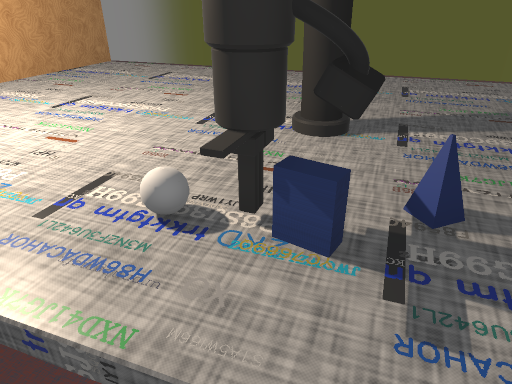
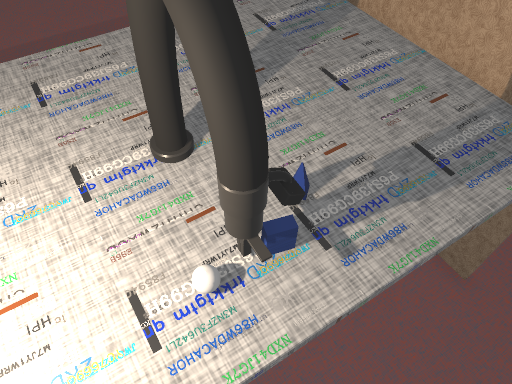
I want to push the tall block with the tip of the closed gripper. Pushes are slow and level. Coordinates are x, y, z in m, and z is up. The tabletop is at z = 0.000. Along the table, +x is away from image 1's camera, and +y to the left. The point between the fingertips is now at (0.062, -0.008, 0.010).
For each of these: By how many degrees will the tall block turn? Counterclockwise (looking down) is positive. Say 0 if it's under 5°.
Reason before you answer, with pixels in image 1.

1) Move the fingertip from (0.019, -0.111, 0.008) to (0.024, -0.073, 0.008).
Center of mass: (309, 205)
Path: (377, 236) to (329, 232)
Looking along the push, its line passes 0.001 m right of the center of mass.
That leaves almost no lever to turn it.
Answer: 0
